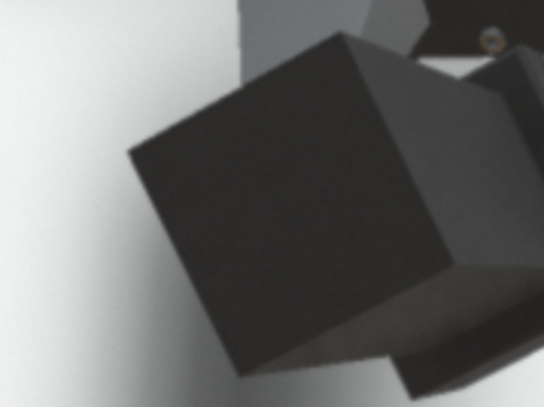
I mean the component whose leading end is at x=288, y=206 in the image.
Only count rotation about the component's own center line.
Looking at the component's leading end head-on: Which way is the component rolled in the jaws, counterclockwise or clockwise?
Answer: counterclockwise
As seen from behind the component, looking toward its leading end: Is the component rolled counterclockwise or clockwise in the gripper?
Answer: clockwise
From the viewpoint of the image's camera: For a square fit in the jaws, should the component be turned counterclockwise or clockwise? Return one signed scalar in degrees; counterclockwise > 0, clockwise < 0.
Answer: -27
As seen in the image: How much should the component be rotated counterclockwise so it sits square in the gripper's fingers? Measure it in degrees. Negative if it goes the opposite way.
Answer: -27
